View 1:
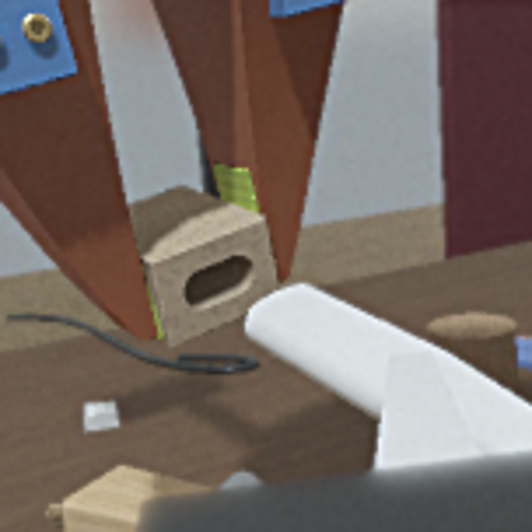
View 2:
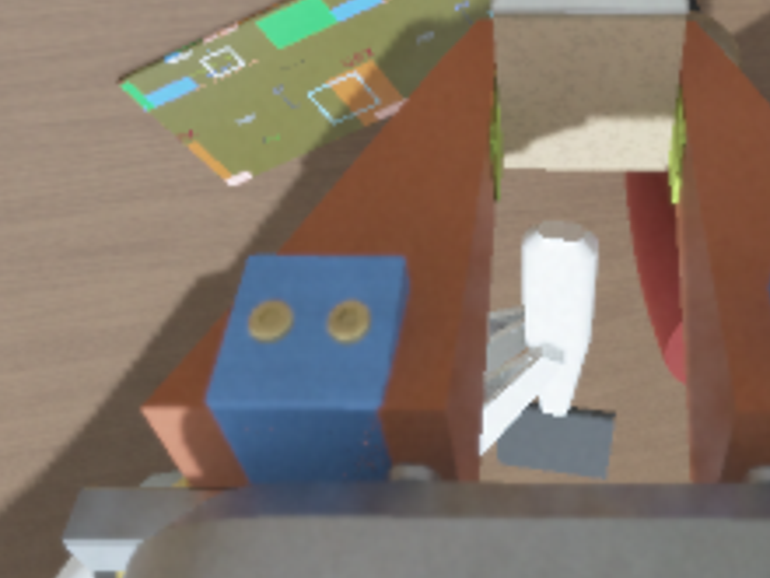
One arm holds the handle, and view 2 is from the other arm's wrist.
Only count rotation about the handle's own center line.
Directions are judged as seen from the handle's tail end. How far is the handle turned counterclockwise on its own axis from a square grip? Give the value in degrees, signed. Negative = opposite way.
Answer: 7.1
